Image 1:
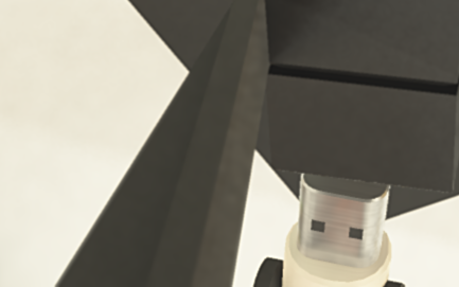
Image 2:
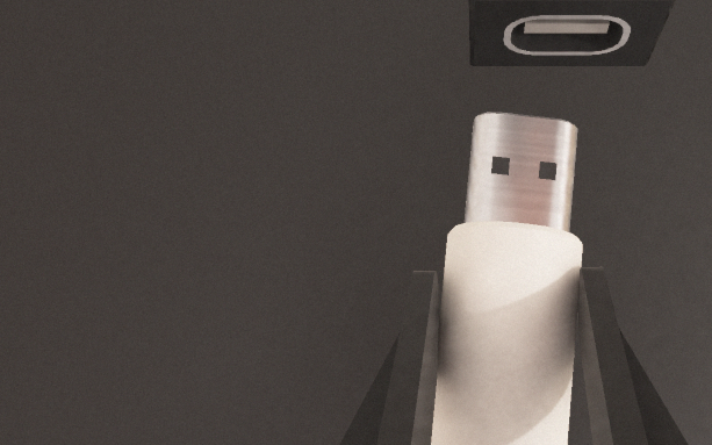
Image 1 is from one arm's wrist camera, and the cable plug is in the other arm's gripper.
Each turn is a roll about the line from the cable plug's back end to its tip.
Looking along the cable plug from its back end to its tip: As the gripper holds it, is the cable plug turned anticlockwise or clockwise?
clockwise
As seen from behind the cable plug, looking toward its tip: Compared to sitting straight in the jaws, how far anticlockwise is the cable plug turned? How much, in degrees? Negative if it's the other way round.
-5
